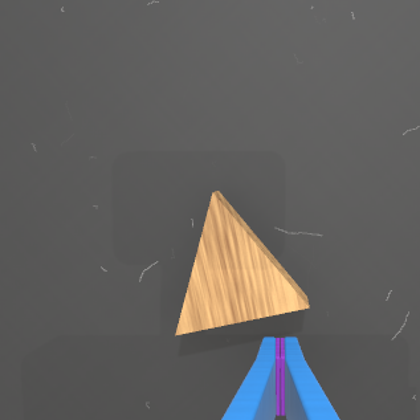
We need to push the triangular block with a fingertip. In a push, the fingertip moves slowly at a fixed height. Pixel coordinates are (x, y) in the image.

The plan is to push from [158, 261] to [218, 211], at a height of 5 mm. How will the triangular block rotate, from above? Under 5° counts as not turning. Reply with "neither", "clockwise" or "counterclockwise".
clockwise
